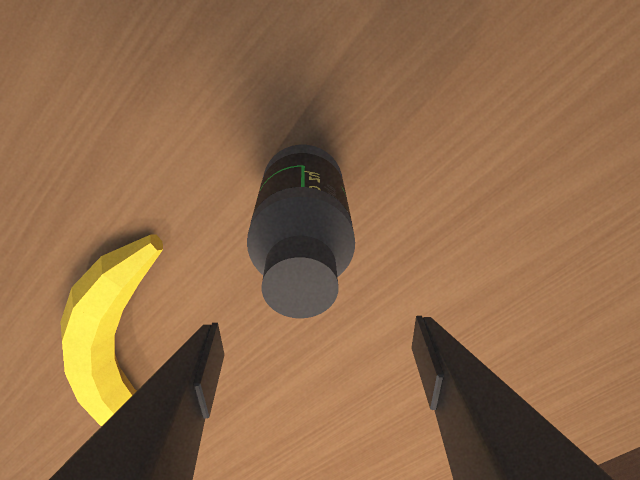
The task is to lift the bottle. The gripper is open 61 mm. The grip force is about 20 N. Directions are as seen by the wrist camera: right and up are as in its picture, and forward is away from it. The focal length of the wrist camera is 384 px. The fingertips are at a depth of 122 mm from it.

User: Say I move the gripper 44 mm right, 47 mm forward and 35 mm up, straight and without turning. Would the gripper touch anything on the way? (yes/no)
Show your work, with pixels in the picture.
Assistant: Path of the gripper's tip: (317, 335) to (419, 228)
Height above the table: 121 mm to 63 mm
After 28 mm, a finger hits the bottle at (278, 303).
Answer: yes

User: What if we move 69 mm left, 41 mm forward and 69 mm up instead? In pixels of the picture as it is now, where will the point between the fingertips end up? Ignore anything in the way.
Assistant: (156, 149)

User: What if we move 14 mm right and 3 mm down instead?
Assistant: (361, 343)

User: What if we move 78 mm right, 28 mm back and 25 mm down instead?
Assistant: (635, 464)
